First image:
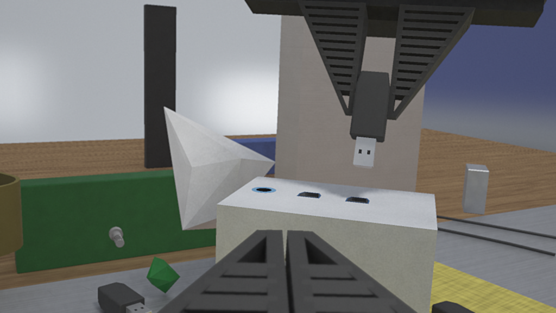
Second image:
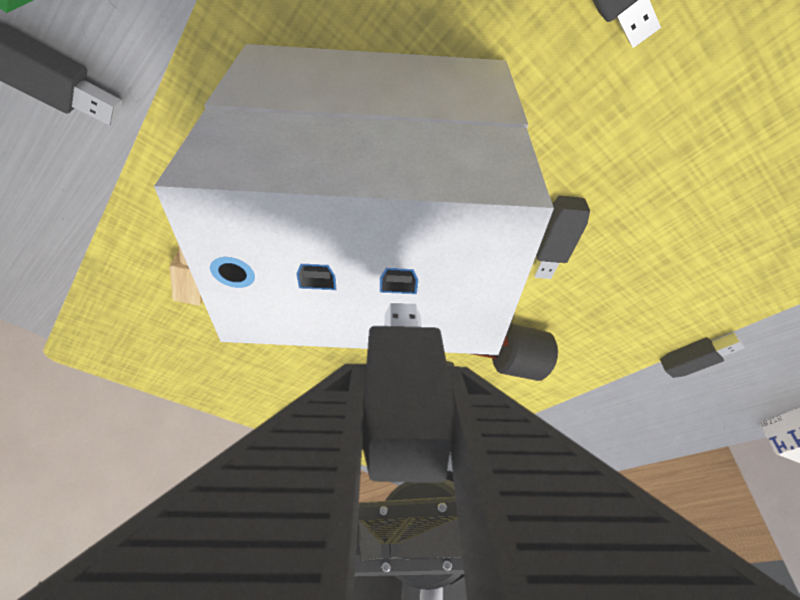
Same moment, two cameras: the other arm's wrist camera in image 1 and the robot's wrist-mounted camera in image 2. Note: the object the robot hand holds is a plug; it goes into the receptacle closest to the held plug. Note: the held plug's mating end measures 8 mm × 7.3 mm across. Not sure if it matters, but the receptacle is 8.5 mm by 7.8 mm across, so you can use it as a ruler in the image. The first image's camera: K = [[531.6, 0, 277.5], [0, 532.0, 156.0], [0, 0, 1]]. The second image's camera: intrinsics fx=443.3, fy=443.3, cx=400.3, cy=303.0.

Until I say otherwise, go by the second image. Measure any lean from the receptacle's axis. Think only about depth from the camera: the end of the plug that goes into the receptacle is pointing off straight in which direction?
Away from the camera
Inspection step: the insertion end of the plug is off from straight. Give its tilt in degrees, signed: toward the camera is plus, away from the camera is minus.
-19°
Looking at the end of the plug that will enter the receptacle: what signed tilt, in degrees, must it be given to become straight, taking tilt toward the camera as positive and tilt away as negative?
19°
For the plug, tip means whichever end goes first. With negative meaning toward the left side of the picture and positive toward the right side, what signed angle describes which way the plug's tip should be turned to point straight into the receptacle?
+2°
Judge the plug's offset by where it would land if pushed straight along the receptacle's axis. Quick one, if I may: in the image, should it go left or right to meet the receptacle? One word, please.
left
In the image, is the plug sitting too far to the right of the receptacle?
Yes
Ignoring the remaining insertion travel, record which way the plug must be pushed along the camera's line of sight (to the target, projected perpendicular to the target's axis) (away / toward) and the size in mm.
Away, 2.9 mm
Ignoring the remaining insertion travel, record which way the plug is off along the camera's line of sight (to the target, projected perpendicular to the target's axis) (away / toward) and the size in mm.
Toward, 2.9 mm
